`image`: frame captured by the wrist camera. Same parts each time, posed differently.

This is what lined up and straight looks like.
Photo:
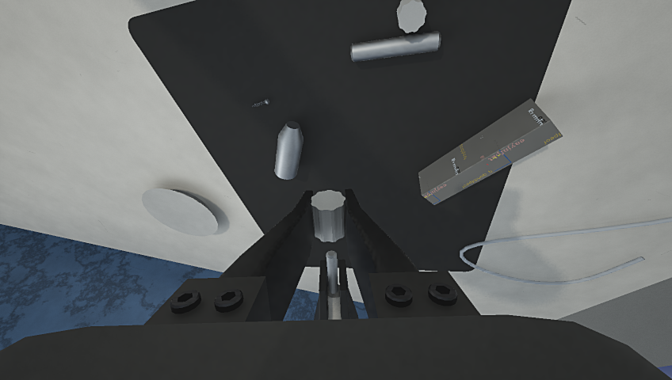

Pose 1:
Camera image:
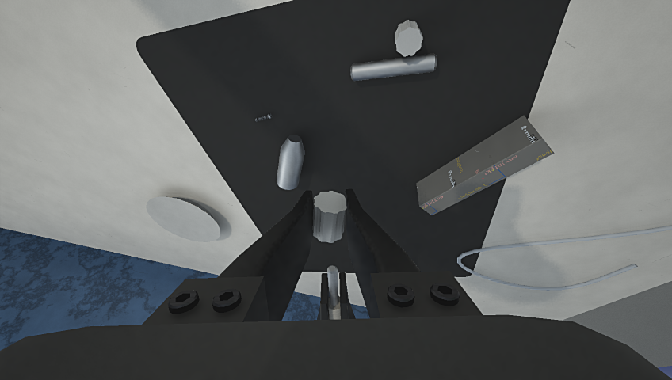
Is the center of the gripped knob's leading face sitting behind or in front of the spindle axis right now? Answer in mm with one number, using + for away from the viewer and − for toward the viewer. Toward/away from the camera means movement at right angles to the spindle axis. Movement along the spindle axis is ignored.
0.4

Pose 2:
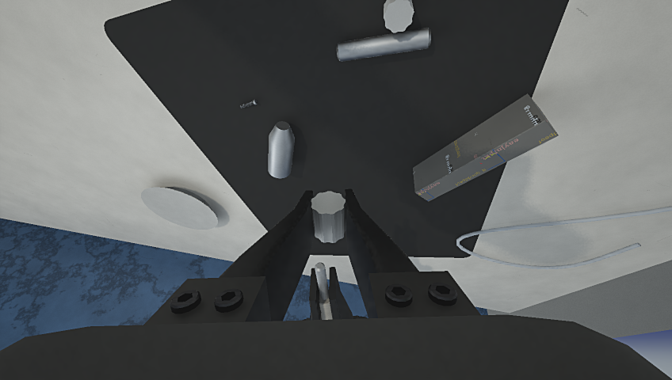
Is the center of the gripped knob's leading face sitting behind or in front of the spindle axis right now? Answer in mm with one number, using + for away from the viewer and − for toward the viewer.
3.4
